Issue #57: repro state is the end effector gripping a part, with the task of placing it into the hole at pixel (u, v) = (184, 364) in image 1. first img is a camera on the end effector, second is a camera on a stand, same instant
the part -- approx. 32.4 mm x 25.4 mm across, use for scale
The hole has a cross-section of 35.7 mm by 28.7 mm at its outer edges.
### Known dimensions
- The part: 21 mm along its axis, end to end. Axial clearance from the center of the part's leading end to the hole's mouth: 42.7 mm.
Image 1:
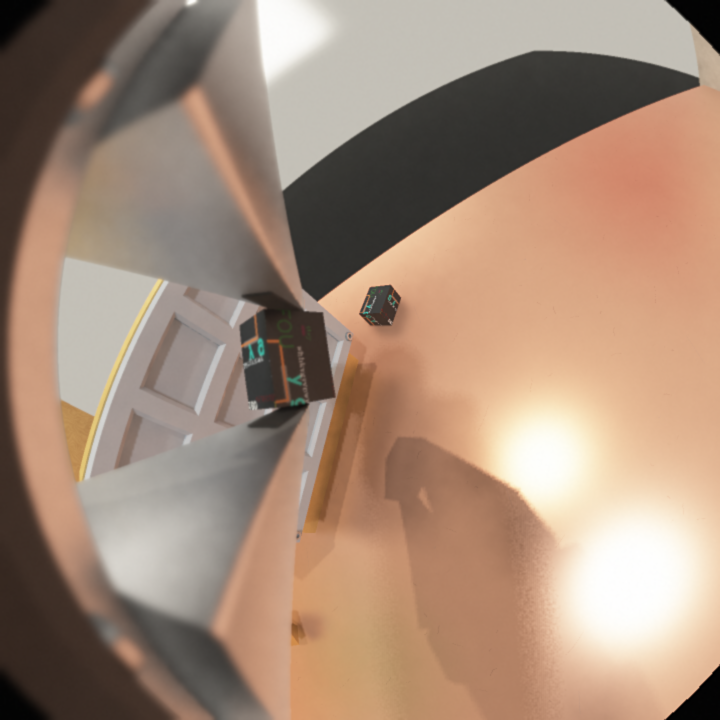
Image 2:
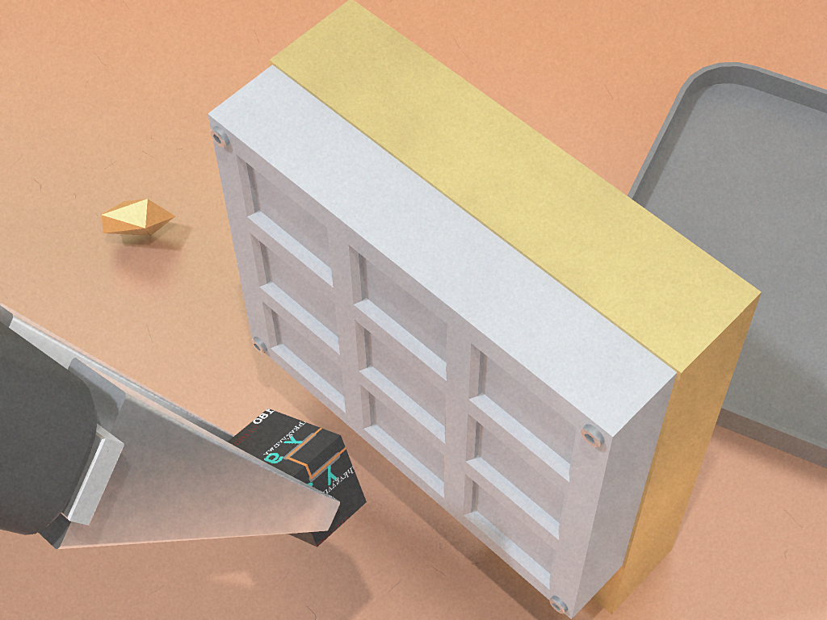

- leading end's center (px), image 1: (272, 365)
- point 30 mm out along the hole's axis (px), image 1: (209, 360)
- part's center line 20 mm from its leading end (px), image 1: (299, 356)
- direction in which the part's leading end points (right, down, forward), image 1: [-0.71, 0.17, 0.68]
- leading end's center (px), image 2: (317, 454)
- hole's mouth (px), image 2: (398, 313)
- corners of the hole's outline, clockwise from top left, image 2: (353, 252), (442, 323), (441, 373), (357, 304)
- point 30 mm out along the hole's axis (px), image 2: (325, 377)
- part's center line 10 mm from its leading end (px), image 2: (293, 474)
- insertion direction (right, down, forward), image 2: [0.69, -0.62, 0.37]
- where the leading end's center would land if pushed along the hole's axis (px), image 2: (416, 364)
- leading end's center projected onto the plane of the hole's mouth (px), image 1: (224, 369)
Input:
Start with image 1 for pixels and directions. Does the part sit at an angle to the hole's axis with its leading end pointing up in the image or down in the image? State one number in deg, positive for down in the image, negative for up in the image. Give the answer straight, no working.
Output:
+7
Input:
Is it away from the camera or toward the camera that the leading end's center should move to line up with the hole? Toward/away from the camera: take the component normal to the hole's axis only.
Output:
toward
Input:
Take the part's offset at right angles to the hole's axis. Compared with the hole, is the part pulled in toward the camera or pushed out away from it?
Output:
Pushed out
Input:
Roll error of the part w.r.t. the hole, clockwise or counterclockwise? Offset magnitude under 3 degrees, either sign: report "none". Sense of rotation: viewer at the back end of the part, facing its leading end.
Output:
counterclockwise
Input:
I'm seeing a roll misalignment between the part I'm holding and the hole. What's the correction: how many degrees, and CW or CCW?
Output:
29° CW
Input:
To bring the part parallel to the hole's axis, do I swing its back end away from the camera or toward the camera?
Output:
away
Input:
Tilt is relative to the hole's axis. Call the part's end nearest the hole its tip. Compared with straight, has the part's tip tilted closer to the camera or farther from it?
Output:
Farther from the camera.
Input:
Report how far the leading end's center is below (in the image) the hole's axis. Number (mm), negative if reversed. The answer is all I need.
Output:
+4.5
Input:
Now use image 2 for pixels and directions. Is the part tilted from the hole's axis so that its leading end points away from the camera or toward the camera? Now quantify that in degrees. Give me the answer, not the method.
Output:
away, 9 degrees
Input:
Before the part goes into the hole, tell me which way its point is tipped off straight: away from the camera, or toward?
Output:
Away
